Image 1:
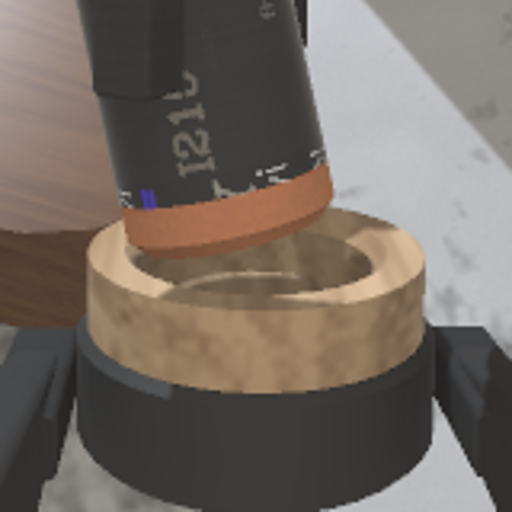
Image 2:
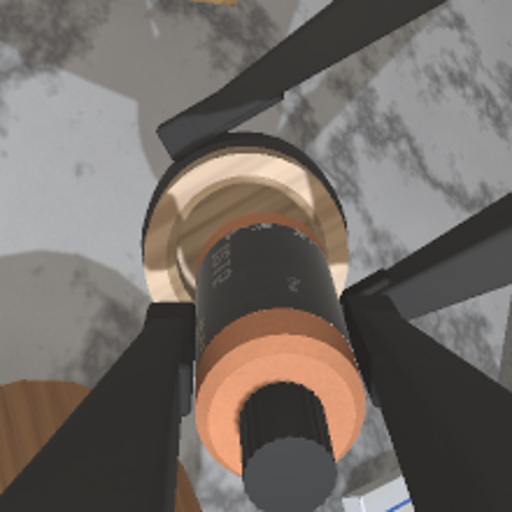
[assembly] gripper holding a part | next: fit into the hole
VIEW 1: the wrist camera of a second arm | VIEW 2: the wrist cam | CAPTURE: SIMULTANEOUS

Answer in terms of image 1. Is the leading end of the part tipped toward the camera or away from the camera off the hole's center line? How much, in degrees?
toward, 5.2°

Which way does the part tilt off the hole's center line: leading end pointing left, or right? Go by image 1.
right

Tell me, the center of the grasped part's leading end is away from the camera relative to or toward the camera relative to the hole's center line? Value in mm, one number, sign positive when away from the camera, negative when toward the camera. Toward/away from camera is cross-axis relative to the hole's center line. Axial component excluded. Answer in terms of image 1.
-1.9
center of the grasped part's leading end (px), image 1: (234, 229)
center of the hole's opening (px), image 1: (256, 247)
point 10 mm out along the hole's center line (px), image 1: (256, 172)
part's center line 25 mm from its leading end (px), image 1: (193, 40)
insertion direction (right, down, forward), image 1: [-0.01, 1.00, 0.09]
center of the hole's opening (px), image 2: (246, 256)
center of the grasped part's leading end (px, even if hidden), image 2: (261, 268)
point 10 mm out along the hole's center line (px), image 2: (248, 270)
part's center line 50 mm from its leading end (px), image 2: (285, 440)
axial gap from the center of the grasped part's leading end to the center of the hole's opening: 2.9 mm
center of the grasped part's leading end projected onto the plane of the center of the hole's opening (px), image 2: (260, 264)
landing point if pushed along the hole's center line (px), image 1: (233, 251)
